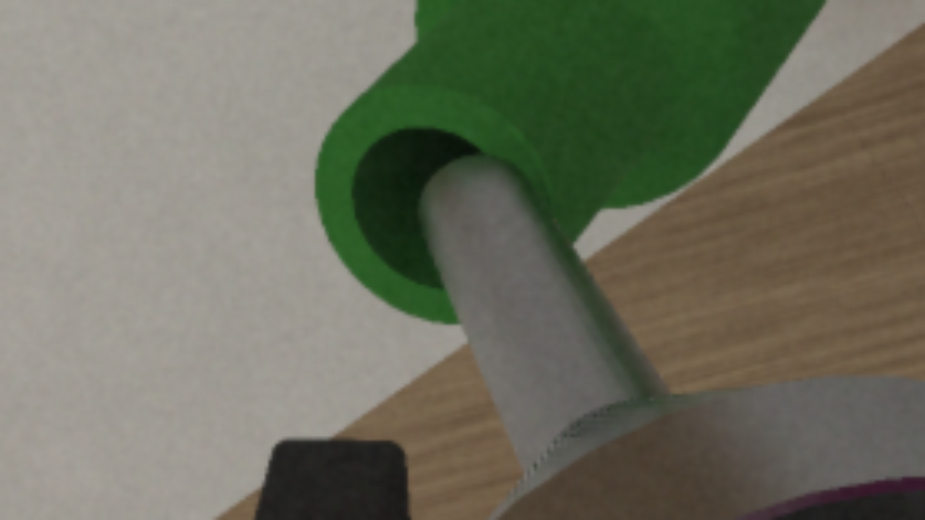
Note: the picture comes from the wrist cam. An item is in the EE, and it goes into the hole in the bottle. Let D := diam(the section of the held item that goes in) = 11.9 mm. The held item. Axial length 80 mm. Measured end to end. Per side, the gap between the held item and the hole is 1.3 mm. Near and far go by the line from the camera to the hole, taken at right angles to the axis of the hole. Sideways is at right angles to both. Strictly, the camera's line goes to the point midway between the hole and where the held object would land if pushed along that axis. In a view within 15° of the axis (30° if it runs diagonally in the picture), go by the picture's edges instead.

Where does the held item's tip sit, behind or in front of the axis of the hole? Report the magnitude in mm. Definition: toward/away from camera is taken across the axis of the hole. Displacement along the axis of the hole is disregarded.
4.5 mm in front
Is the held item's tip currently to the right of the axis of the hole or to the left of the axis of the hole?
Right
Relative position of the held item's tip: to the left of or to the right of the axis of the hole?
Right
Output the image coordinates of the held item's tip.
(476, 208)
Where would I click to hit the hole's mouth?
(434, 209)
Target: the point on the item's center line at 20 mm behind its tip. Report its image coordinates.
(542, 330)
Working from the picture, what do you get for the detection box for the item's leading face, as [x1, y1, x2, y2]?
[418, 154, 533, 261]
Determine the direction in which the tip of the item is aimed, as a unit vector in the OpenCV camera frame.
[-0.32, -0.54, 0.78]
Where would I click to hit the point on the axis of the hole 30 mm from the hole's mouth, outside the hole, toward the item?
(282, 379)
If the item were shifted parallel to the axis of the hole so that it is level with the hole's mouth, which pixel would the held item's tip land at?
(488, 194)
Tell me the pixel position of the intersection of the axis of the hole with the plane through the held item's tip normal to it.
(422, 223)
